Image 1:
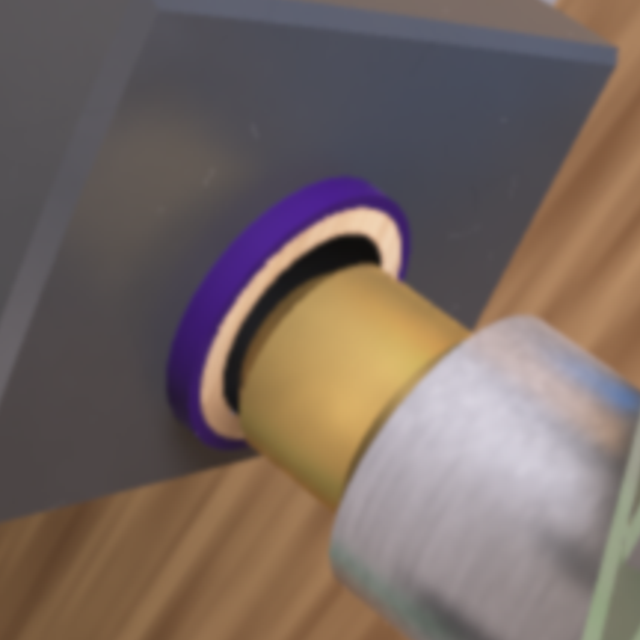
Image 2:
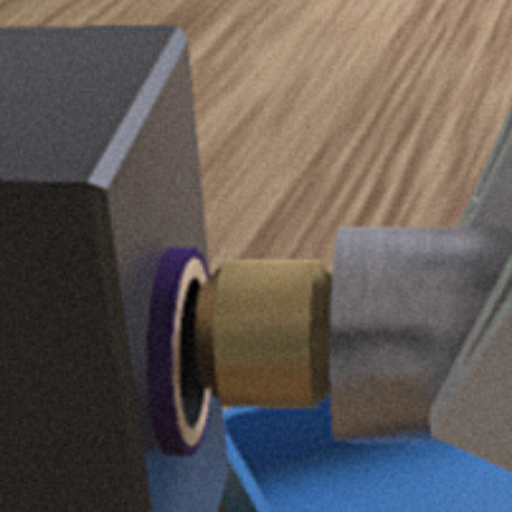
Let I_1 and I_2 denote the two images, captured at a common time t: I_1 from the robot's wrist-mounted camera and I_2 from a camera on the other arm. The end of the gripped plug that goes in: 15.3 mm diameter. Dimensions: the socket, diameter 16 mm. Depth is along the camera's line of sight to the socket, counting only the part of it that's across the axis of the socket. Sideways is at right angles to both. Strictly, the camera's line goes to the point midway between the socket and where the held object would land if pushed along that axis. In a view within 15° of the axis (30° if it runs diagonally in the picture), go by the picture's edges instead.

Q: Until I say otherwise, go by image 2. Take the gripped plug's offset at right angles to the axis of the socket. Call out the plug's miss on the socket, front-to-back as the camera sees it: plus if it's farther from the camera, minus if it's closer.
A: -1.3 mm
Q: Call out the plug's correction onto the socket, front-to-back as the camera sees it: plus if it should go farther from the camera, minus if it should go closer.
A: +1.3 mm
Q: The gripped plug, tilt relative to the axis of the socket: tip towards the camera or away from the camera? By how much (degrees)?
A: towards, 1°
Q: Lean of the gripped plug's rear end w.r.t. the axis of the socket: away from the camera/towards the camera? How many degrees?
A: away, 1°
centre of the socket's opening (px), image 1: (304, 326)
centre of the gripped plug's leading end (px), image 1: (296, 341)
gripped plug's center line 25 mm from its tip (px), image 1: (573, 552)
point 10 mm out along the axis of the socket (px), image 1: (404, 407)
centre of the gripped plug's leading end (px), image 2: (204, 334)
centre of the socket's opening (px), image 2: (194, 353)
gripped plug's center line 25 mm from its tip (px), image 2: (446, 336)
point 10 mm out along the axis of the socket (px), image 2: (287, 355)
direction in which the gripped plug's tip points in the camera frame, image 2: [-0.99, -0.03, 0.11]
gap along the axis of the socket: 1.4 mm
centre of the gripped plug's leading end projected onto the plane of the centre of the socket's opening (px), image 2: (191, 333)
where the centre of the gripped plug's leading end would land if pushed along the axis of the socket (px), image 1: (283, 330)
